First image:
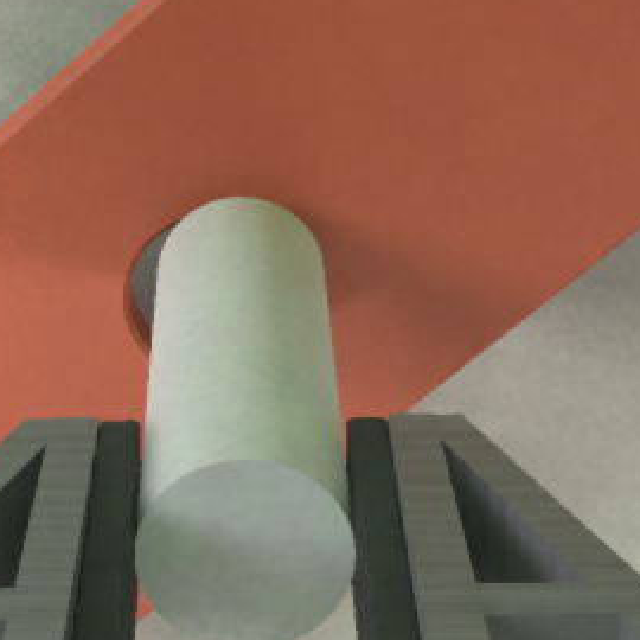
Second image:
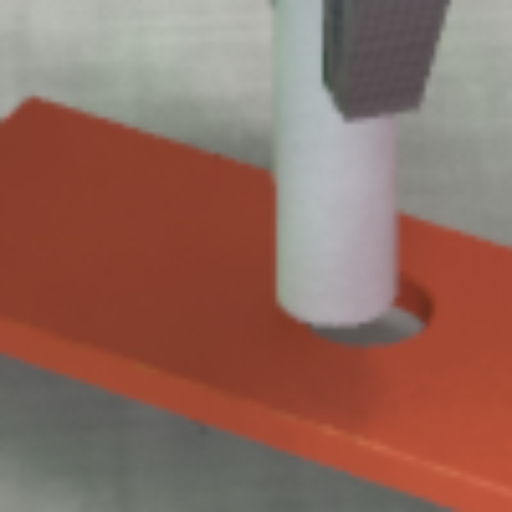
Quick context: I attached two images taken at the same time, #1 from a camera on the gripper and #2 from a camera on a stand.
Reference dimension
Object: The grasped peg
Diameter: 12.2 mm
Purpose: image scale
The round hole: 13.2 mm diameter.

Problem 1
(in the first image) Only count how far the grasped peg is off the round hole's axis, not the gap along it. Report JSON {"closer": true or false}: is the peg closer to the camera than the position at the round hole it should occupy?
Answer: {"closer": true}
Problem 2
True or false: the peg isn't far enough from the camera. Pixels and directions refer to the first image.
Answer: True
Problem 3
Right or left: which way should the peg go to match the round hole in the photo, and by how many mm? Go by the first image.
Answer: Left, 2 mm
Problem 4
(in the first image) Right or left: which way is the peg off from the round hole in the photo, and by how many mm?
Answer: Right, 2 mm
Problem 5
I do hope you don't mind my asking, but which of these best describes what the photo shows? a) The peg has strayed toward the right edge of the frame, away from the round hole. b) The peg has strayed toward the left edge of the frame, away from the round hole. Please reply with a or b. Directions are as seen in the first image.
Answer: a
